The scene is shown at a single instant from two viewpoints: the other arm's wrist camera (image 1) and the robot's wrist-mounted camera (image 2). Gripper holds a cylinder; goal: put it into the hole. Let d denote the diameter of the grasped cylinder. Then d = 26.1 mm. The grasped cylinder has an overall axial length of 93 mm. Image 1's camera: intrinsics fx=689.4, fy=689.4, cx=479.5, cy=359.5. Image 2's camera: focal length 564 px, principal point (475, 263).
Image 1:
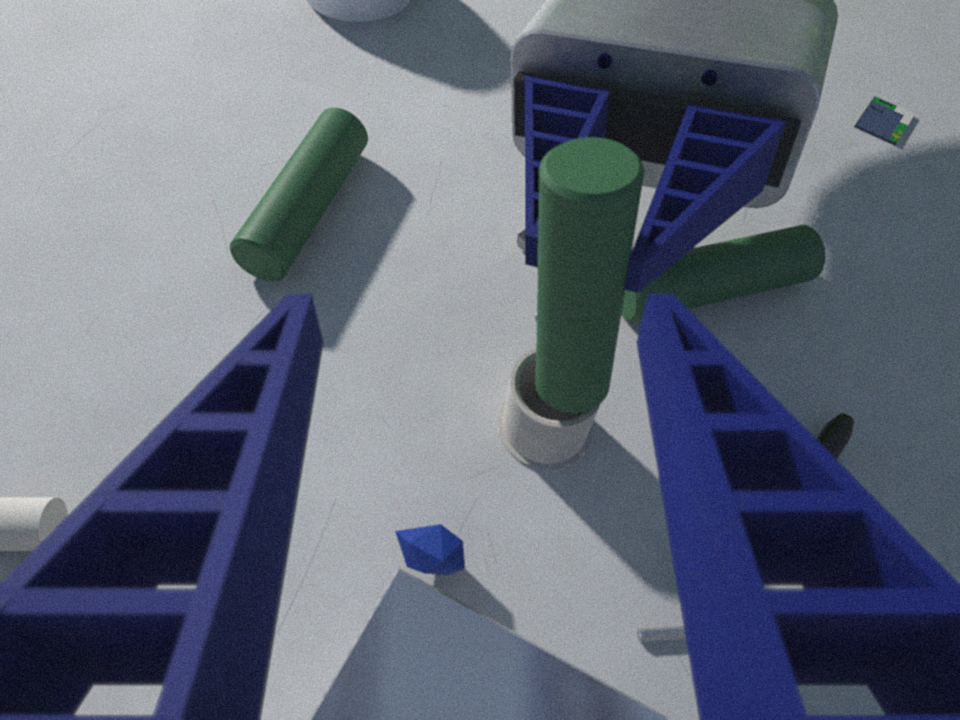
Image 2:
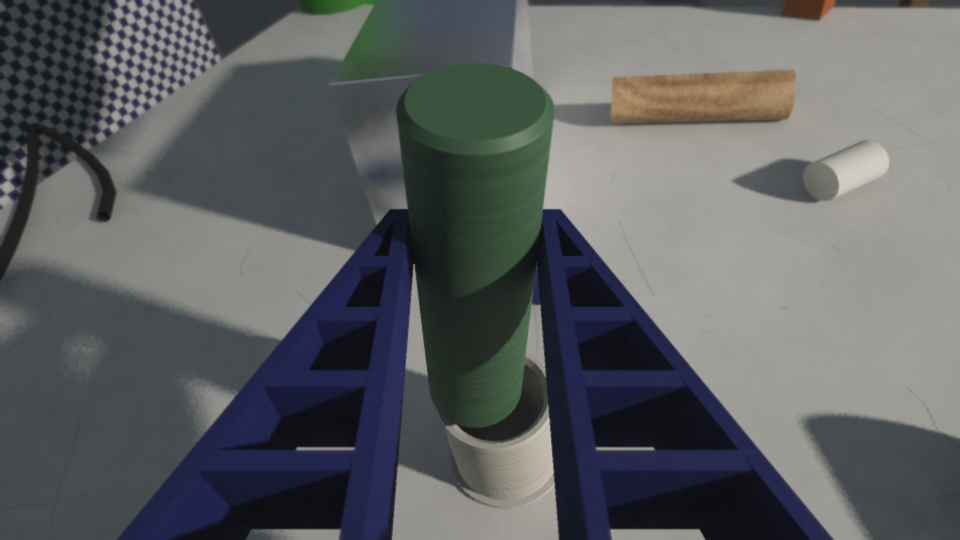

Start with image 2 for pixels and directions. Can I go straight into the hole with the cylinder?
Not yet. Swing the cylinder's back end 7 deg left and 6 deg away from the camera, pivoting on its tip. Shift the cylinder 5.1 mm right and 1.2 mm towards the camera. Then guide it straight in.

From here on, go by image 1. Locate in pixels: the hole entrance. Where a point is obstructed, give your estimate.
(557, 384)

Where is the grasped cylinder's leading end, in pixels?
(572, 384)

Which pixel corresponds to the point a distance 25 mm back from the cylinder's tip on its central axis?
(576, 339)

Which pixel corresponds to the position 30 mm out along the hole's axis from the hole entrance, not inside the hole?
(570, 338)

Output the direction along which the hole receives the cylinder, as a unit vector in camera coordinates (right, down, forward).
[-0.05, 0.53, 0.85]

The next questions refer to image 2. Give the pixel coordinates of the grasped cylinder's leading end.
(475, 387)

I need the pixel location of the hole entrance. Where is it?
(495, 393)

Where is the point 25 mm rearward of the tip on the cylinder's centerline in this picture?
(475, 336)

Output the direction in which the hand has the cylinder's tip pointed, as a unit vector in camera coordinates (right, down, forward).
[0.00, 0.67, 0.74]

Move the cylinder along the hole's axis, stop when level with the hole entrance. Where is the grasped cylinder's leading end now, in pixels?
(477, 394)

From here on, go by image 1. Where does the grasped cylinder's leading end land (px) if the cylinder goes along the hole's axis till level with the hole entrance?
(570, 390)

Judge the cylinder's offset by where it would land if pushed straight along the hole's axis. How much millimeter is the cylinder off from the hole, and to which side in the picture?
5.2 mm to the right

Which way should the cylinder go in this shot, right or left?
It should go left.
